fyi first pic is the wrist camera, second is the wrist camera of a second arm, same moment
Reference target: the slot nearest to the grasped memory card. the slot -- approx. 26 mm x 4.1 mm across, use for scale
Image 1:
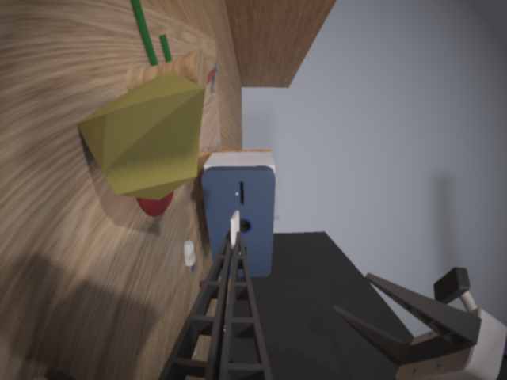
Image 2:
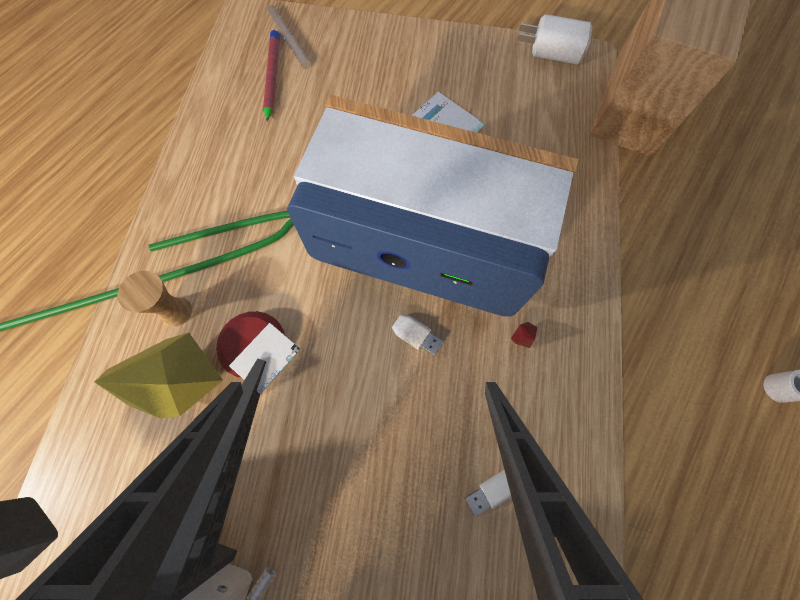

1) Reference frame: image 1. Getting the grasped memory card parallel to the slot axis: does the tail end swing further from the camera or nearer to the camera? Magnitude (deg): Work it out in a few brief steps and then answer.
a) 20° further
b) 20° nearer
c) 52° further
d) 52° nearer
If it were straight, the grasped memory card would be seen about 35° from end-on
It's seen about 15° from end-on
Its tail end leans 35 - 15 = 20° nearer to the camera, so its leading end points further from the camera
Answer: a
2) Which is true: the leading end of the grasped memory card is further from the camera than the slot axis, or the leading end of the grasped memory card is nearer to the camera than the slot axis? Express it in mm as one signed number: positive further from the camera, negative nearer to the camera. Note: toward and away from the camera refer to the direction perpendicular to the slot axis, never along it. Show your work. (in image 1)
Image 1: leading end at (237, 226), slot at (241, 193)
Image 2: leading end at (285, 335), slot at (332, 242)
Let g be the gap along the axis, d the offset away from image 1's camera, and s the offset to the right in image 1
s ≈ -0.3 mm
In image 1 it looks 24.3 mm out along the axis: 0.44 g + 0.9 d = 24.3
In image 2 it looks 59.5 mm out along the axis: 0.93 g - 0.07 d - 0.37 s = 59.5
Solving: g = 63.6 mm, d = -4.1 mm
Answer: -4.1
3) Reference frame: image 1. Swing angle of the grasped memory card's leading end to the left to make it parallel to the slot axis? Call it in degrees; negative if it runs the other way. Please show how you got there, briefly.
Leading end at (237, 226)
30 mm back along its center line: (233, 238)
If it were straight, that would be at (234, 254)
The difference has a component of 3.0 px to the left
At about 1.68 px/mm, that's 3.0 / 1.68 = 1.8 mm
Its tail end leans asin(1.8 / 30) = 3° that way, so its leading end points to the right
Answer: 3
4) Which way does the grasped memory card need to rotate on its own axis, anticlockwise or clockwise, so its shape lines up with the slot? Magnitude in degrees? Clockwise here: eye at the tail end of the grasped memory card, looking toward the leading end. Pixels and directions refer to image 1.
0°
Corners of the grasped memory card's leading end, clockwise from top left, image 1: (236, 210), (239, 210), (239, 242), (236, 242)
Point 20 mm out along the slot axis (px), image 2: (320, 270)
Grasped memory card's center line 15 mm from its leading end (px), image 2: (266, 356)
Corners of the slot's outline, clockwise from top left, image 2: (312, 235), (351, 246), (352, 249), (313, 238)
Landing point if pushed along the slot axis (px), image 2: (325, 240)
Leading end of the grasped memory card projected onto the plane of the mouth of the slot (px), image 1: (241, 189)
